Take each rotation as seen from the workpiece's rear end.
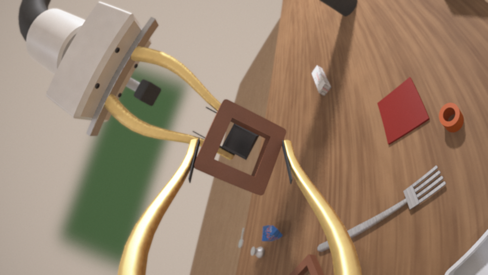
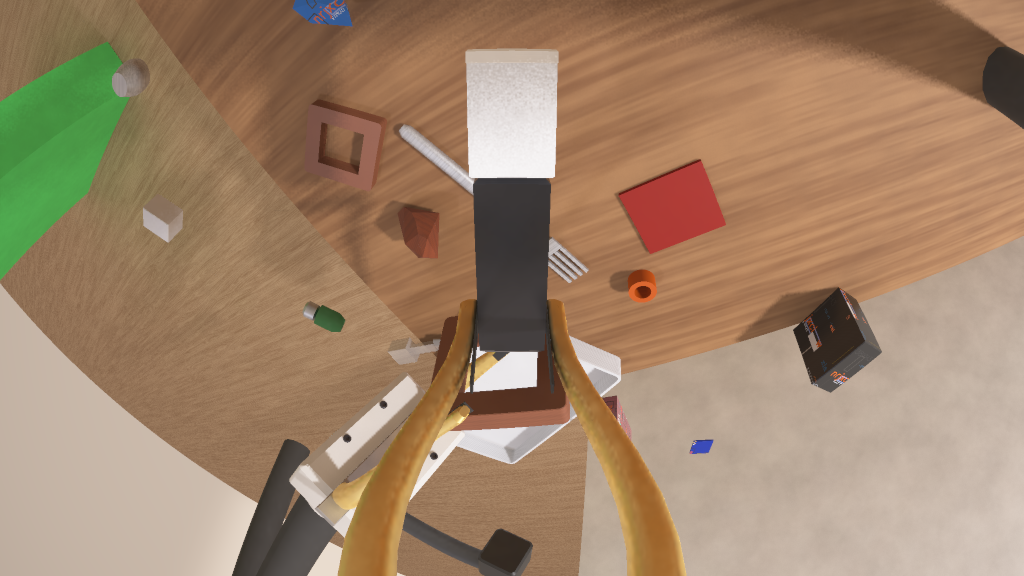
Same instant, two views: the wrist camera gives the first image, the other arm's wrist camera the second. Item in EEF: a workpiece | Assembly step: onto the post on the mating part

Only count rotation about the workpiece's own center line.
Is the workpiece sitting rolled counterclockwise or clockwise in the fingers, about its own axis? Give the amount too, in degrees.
22.1 degrees clockwise
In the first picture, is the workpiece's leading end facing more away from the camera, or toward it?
away
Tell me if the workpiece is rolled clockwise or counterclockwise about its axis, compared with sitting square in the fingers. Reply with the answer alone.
clockwise
